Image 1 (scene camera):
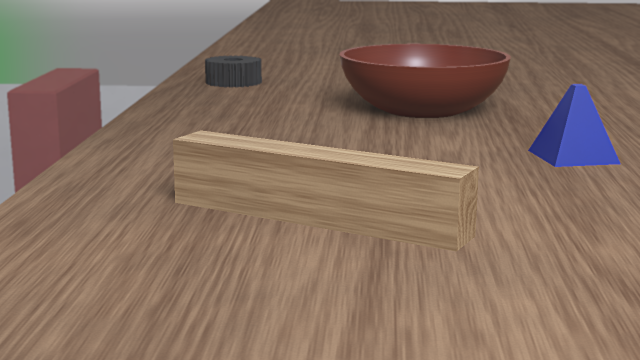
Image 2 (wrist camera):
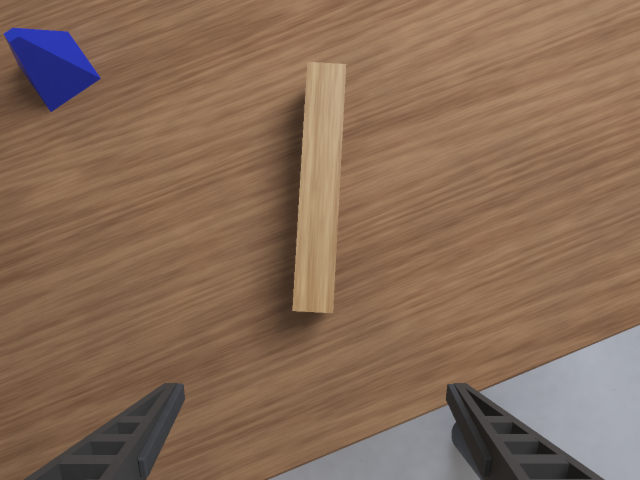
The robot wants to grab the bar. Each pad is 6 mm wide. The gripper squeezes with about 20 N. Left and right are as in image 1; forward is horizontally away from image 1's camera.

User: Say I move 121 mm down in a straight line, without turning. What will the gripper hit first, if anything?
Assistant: The table
